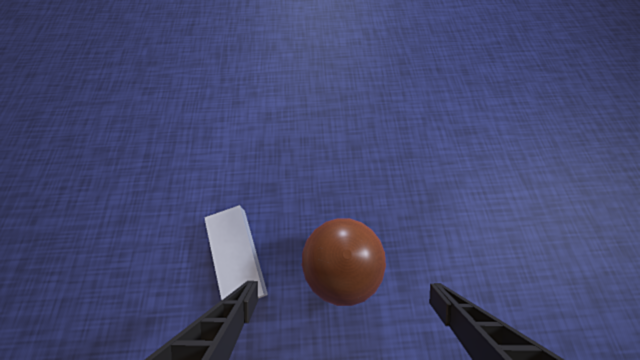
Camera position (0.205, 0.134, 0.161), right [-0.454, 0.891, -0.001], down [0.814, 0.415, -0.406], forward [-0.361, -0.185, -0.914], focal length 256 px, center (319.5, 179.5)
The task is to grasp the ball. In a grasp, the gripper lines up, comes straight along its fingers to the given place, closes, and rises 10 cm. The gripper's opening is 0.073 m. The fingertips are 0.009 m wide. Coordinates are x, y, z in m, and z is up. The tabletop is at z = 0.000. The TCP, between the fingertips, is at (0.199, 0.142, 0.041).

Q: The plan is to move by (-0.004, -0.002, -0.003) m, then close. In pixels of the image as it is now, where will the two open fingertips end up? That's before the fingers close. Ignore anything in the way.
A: (261, 278) and (424, 281)

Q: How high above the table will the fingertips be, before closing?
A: 0.038 m

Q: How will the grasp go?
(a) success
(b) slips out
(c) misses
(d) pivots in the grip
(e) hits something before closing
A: b

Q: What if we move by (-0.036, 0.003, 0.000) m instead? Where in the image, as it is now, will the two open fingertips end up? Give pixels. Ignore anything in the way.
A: (303, 220) and (457, 222)
